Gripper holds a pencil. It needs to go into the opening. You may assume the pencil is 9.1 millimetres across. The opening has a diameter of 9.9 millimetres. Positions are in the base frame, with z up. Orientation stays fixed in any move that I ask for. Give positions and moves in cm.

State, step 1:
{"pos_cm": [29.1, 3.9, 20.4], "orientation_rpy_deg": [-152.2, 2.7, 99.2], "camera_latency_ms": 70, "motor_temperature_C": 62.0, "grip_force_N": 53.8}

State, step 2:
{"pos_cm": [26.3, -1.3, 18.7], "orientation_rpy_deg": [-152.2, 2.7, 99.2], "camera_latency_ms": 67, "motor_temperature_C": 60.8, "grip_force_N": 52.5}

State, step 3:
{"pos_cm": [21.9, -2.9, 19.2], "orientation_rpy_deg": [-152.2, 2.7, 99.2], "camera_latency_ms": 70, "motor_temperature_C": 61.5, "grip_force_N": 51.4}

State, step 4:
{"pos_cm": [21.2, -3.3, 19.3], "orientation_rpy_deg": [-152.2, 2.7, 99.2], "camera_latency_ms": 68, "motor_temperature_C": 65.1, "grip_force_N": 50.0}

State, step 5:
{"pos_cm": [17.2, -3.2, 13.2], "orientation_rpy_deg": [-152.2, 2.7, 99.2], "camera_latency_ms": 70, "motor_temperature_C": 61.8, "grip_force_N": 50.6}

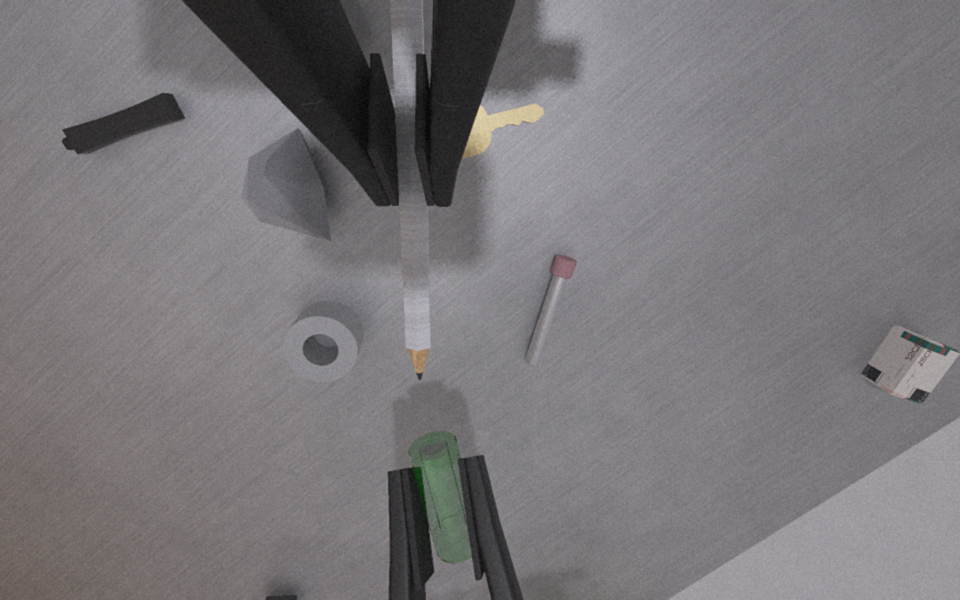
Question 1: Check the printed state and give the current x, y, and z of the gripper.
[17.2, -3.2, 13.2]
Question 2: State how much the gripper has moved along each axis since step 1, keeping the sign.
[-11.9, -7.1, -7.2]
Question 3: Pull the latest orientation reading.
[-152.2, 2.7, 99.2]
